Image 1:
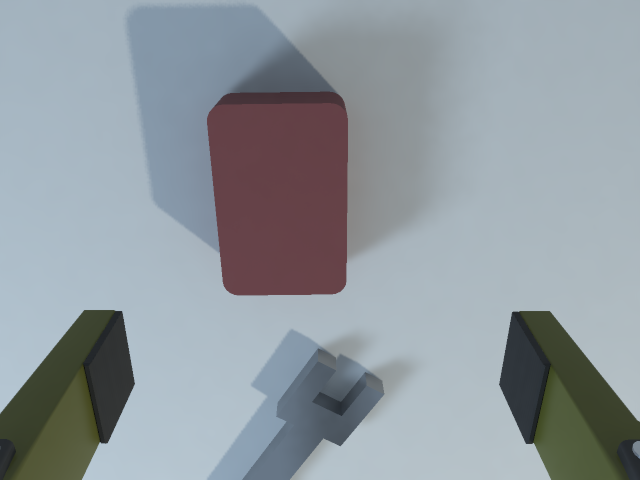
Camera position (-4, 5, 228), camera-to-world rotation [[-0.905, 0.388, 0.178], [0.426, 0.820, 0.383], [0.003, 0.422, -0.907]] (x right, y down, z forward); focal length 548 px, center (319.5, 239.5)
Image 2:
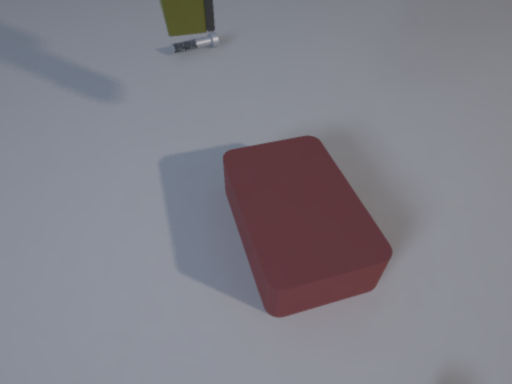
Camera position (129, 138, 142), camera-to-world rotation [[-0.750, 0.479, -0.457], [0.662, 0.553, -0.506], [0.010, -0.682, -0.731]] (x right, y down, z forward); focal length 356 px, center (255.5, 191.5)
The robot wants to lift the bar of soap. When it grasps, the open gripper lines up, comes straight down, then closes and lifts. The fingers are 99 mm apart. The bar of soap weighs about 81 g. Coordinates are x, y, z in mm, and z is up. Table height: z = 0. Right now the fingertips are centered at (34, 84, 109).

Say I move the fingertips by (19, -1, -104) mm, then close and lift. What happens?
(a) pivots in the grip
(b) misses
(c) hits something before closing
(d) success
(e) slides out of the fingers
d
